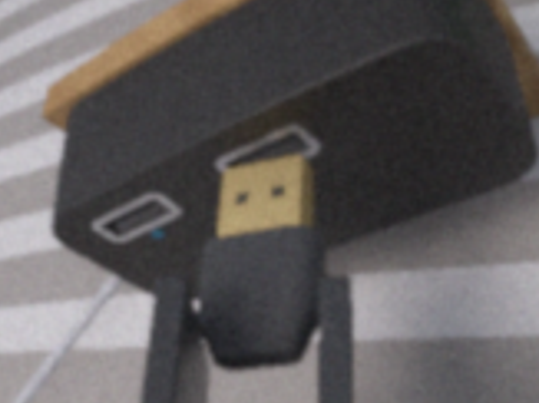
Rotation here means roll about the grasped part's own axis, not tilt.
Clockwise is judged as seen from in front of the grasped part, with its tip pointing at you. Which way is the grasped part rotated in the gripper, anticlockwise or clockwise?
clockwise
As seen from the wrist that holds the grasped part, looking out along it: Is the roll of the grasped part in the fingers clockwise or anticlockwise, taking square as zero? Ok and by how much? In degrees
anticlockwise, 18.8°
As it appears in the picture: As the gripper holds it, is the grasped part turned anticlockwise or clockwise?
anticlockwise
